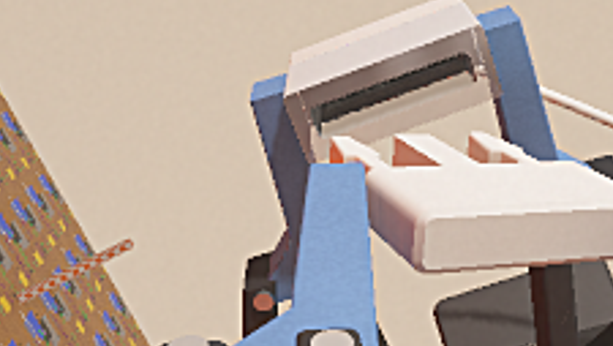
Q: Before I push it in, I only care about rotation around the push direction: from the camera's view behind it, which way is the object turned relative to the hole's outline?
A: Clockwise
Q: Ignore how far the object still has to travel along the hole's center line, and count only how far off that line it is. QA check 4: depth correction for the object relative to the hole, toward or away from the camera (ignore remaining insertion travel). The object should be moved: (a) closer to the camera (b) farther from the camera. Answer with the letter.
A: a
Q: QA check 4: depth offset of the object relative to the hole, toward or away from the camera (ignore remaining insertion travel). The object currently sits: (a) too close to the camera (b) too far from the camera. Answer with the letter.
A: b
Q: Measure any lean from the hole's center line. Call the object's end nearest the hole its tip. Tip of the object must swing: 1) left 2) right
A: 2
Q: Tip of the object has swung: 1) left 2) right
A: 1
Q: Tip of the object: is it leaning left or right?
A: Left.
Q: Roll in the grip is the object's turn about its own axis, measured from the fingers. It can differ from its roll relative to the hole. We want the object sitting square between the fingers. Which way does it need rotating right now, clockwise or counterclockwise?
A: It needs rotating counterclockwise, by 5.2°.
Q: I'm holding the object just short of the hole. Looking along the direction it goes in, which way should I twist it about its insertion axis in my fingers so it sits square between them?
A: Counterclockwise
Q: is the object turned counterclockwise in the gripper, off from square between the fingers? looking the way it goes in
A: no
